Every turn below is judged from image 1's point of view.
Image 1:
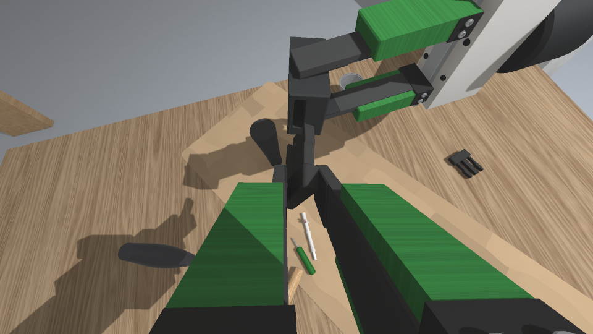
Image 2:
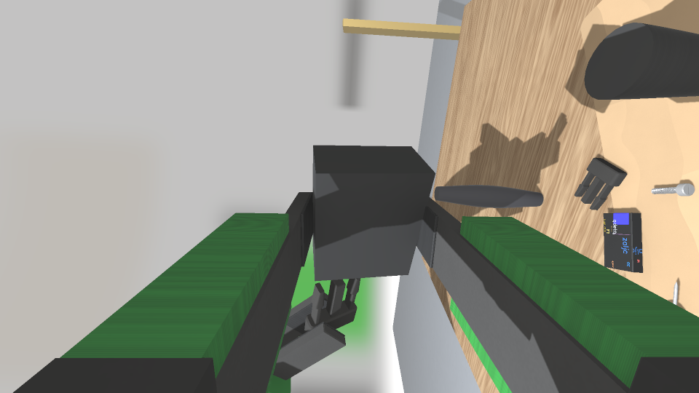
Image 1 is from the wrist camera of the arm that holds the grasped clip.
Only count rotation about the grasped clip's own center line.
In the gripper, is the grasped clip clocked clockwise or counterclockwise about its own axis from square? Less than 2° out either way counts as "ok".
Clockwise
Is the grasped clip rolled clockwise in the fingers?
Yes
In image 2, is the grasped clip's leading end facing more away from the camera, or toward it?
Toward
